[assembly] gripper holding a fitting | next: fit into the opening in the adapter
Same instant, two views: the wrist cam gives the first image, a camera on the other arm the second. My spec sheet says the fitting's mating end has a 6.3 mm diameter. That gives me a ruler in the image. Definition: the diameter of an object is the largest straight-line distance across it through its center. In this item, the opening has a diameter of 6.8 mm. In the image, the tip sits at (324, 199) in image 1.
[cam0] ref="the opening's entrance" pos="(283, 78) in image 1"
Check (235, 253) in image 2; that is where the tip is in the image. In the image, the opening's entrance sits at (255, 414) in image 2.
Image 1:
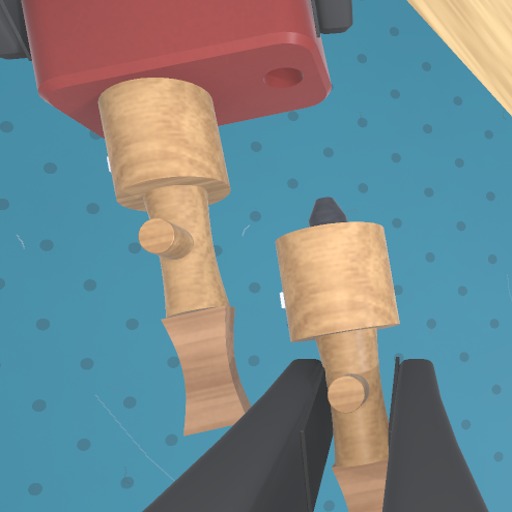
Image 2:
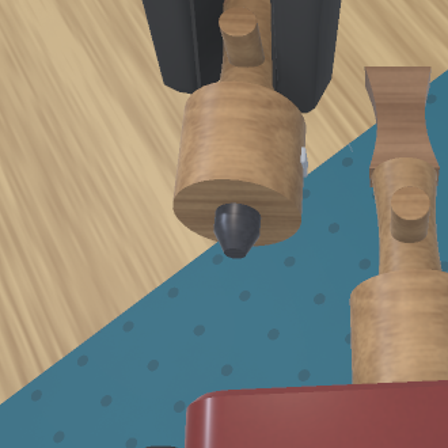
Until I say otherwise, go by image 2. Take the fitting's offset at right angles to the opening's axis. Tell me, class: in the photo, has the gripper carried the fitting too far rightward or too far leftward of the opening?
It has carried it too far leftward.

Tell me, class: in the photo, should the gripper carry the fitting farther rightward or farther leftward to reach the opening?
It should carry it farther rightward.

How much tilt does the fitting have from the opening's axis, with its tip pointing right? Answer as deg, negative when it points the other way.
-3

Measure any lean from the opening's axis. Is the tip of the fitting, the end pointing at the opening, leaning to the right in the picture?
No

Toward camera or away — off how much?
1.7 mm toward the camera.
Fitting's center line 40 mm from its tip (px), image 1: (363, 440)
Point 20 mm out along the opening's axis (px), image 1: (307, 189)
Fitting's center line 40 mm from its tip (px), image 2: (254, 32)
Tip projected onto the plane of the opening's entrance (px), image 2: (230, 410)
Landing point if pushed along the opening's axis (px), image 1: (296, 68)
